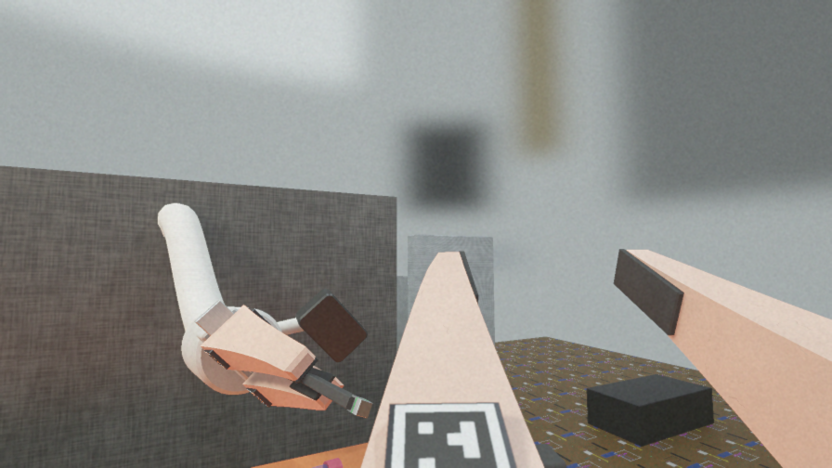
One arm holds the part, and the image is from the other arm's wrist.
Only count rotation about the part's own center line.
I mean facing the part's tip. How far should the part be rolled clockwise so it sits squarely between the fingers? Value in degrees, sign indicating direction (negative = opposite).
22.1
